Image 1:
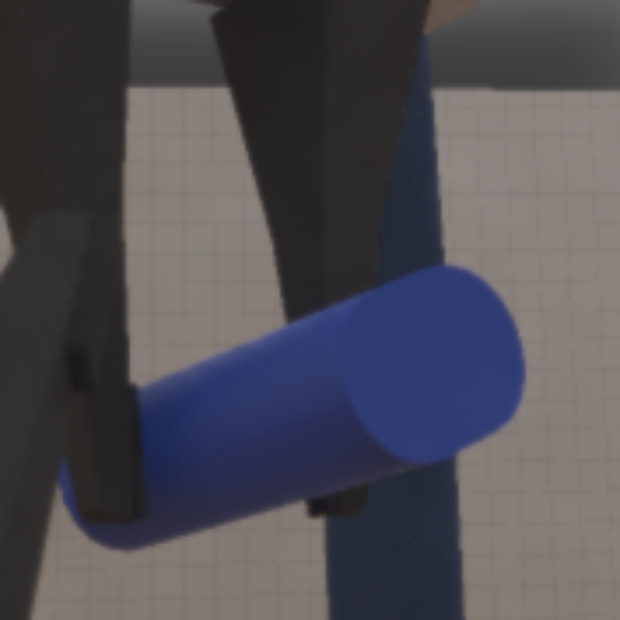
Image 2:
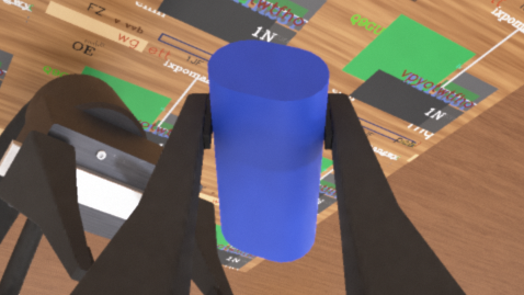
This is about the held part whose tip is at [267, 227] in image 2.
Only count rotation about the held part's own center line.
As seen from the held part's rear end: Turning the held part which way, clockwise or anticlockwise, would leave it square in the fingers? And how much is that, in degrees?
20° anticlockwise
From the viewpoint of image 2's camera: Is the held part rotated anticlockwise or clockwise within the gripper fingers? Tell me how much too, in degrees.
20° clockwise
